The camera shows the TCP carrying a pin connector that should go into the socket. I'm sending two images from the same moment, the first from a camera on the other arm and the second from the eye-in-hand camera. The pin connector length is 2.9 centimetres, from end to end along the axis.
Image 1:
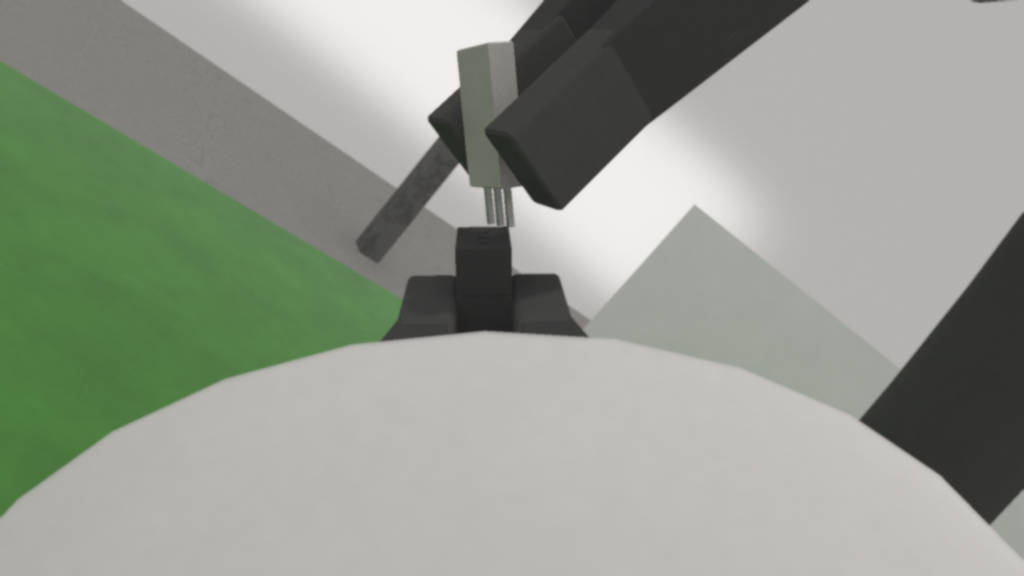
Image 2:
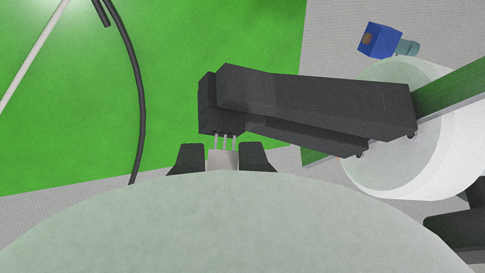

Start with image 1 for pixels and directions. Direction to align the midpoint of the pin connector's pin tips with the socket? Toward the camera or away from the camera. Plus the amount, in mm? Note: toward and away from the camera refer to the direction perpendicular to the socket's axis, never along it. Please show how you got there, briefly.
Image 1: tip at [500, 225], socket at [483, 237]
Image 2: tip at [225, 135], socket at [222, 132]
Let g be the gap along the axis, d the offset away from image 1's camera, and s the offset to the right in image 1
s ≈ 3.0 mm
In image 1 it looks 2.0 mm out along the axis: 0.97 g + 0.24 d = 2.0
In image 2 it looks 1.3 mm across the axis (right is positive): -0.88 d + 0.47 s = 1.3
Solving: g = 2.0 mm, d = 0.1 mm
Final answer: toward, 0.1 mm

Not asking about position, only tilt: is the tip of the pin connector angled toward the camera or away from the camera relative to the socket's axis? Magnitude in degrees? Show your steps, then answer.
If it were straight, the pin connector would be seen about 77° from end-on
It's seen about 82° from end-on
Its rear end leans 82 - 77 = 5° away from the camera, so its tip points toward the camera
Final answer: toward, 5 degrees

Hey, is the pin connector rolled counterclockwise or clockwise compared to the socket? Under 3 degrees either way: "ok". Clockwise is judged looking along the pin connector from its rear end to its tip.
counterclockwise

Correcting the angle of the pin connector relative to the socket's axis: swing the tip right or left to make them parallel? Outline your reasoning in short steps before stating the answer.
Tip at [500, 225]
20 mm back along its center line: [489, 105]
If it were straight, that would be at [499, 105]
The difference has a component of 10.0 px left
At about 6.13 px/mm, that's 10.0 / 6.13 = 1.6 mm
Its rear end leans asin(1.6 / 20) = 5° that way, so its tip points right
Final answer: left

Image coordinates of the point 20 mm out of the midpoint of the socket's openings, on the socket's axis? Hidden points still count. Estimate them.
[481, 117]

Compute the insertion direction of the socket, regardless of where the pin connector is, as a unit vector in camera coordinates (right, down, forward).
[0.01, 0.95, 0.30]

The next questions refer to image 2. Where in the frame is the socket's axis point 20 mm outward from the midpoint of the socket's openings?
[223, 182]

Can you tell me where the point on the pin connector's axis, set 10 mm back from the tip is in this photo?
[223, 159]

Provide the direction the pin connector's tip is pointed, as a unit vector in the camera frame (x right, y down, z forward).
[0.08, -0.94, 0.32]

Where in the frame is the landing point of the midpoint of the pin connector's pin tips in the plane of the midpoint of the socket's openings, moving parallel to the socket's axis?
[225, 130]

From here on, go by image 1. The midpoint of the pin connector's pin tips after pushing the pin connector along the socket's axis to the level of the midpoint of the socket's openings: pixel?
[500, 237]
